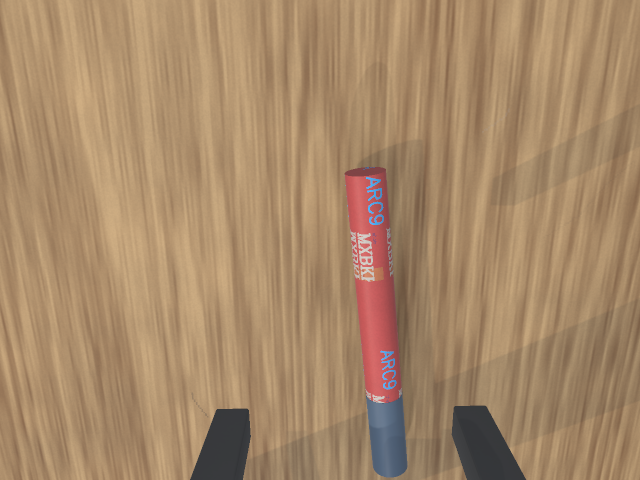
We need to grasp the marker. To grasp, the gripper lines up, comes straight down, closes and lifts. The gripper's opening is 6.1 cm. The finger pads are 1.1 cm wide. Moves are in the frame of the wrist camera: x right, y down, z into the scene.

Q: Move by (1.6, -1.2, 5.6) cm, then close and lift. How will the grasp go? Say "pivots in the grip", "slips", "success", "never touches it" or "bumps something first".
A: never touches it

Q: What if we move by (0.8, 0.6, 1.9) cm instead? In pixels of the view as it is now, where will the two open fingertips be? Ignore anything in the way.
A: (279, 422) and (461, 420)

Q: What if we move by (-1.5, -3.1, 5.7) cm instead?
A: (231, 299) and (382, 297)

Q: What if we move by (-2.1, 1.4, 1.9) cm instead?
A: (193, 447) and (375, 444)

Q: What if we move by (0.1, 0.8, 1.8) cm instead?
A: (258, 428) and (441, 426)
